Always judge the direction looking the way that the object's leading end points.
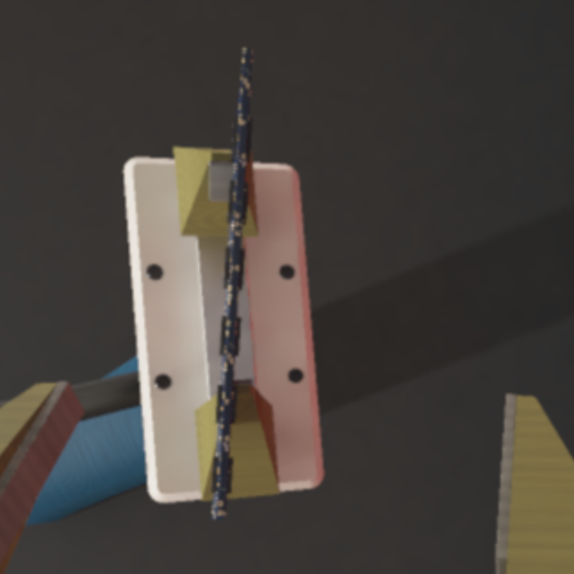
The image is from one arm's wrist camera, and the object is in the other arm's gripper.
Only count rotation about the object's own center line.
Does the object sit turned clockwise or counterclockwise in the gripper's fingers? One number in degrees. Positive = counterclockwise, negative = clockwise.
7.4
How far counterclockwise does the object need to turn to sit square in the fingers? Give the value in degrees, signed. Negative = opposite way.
-7.4
